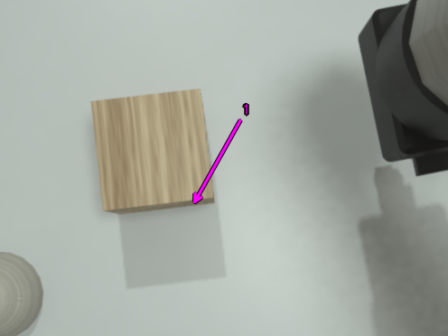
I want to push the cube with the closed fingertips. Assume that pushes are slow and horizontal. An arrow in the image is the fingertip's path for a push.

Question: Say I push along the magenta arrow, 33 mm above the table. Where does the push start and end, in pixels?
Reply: From [240, 120] to [194, 201]

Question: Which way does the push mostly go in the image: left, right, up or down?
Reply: down

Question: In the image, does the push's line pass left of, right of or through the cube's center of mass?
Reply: Right of it

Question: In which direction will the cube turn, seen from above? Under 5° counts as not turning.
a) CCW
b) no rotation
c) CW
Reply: c
